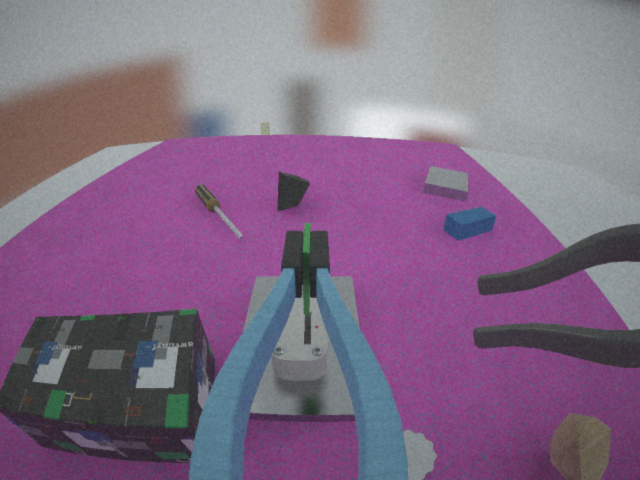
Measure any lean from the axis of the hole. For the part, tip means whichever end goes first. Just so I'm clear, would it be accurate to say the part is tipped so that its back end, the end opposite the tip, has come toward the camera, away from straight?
Yes
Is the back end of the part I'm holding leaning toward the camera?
Yes.
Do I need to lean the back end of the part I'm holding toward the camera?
No.
